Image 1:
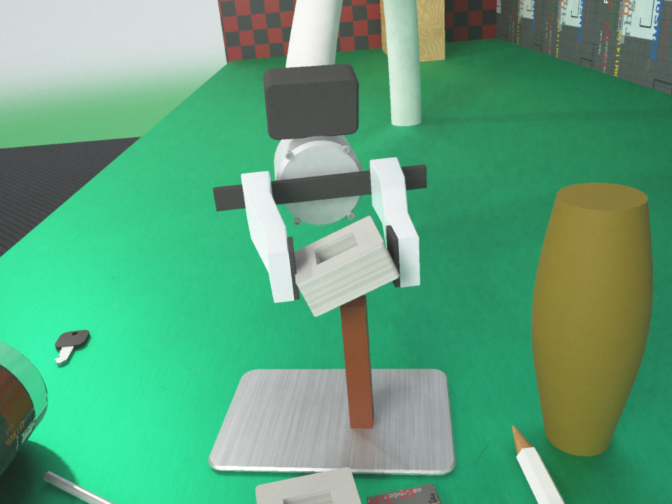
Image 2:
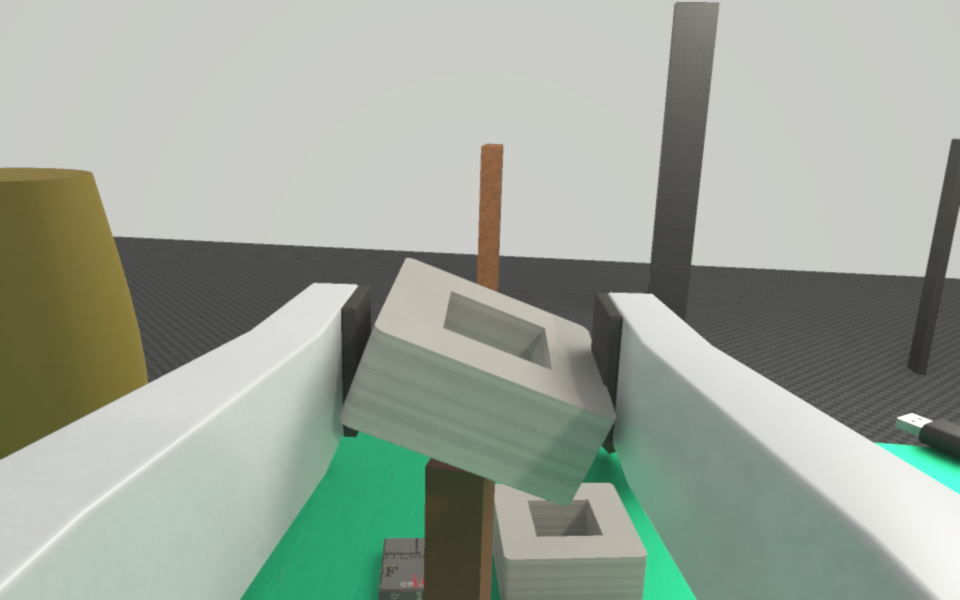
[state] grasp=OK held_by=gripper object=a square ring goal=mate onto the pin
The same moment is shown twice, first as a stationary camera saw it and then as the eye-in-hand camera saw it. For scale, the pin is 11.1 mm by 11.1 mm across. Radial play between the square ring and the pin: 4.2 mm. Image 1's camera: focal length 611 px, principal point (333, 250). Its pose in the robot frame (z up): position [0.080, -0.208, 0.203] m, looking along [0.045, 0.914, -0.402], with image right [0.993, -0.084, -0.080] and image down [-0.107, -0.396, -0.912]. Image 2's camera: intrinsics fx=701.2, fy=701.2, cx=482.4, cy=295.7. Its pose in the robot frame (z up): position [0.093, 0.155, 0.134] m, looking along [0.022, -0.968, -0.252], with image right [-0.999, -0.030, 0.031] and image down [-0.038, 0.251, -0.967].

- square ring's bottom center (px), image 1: (351, 280)
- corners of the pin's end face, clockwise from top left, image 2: (441, 440), (496, 447), (483, 474), (425, 466)
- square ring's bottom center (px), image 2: (462, 408)
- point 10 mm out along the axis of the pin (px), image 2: (463, 407)
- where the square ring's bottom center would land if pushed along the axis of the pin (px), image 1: (353, 300)
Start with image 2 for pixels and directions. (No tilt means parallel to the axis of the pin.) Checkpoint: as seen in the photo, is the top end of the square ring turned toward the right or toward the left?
right
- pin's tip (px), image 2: (461, 456)
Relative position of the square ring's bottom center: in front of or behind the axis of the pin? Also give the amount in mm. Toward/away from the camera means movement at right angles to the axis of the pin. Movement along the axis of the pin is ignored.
in front, 0.9 mm
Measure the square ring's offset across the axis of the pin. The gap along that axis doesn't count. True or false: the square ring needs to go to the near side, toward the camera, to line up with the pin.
False
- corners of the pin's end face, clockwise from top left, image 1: (342, 295), (366, 295), (364, 306), (339, 307)
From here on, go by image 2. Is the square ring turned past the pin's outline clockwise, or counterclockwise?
counterclockwise
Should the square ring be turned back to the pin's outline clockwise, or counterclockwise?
clockwise
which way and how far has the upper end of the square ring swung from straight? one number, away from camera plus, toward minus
-5°
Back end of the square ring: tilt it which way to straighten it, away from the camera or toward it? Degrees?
Away from the camera, 5°
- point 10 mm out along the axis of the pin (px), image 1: (351, 281)
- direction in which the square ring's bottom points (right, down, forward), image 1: [0.43, 0.84, 0.33]
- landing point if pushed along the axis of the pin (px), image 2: (460, 458)
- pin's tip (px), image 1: (353, 301)
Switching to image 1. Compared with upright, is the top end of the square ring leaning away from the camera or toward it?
away
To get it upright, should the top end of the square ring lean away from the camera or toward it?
toward
